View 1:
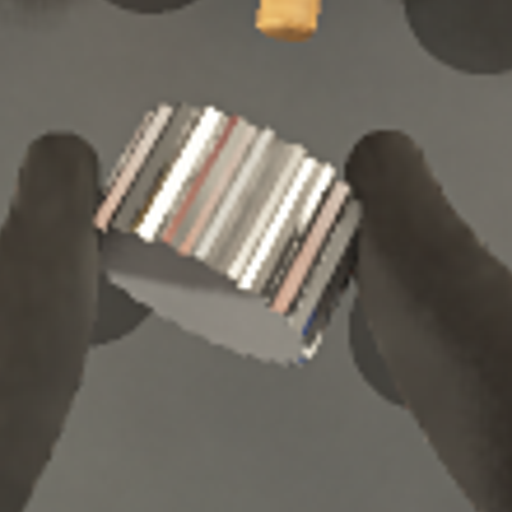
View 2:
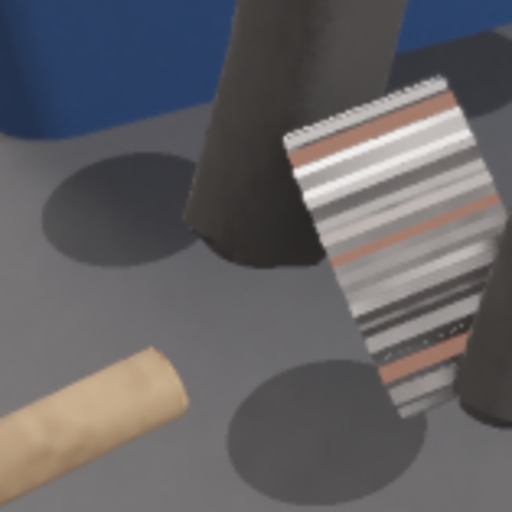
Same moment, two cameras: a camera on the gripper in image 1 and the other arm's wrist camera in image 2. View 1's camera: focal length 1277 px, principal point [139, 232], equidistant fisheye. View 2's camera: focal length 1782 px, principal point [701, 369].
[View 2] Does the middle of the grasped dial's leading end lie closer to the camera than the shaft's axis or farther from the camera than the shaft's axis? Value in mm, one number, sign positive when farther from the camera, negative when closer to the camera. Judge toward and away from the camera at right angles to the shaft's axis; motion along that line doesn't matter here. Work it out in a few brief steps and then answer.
View 2: leading end at [344, 279], shaft at [171, 379]
View 1: leading end at [256, 180], shaft at [284, 33]
Let g be the gap along the axis, d the offset away from view 2's camera, and s the offset downward in view 2
s ≈ -1.1 mm
In view 2 it looks 16.2 mm out along the axis: 0.98 g - 0.21 d = 16.2
In view 1 it looks -0.3 mm across the axis (right is positive): 0.7 d - 0.72 s = -0.3
Solving: g = 16.2 mm, d = -1.6 mm
Answer: -1.6

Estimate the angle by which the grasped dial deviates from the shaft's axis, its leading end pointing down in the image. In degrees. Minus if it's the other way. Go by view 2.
-4

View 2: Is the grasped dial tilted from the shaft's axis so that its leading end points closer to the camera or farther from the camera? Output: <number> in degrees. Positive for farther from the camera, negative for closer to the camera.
20
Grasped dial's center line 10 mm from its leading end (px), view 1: [210, 264]
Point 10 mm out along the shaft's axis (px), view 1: [268, 125]
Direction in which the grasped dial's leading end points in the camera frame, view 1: [0.48, -0.83, 0.29]
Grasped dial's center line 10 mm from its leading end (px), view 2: [456, 235]
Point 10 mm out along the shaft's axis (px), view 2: [281, 325]
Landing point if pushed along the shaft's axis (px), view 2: [168, 364]
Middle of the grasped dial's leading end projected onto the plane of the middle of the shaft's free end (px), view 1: [283, 27]

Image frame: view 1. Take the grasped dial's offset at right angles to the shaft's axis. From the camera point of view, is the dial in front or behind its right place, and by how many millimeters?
In front, 1.9 mm

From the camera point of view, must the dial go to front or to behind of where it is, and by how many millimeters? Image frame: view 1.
To behind, 1.9 mm
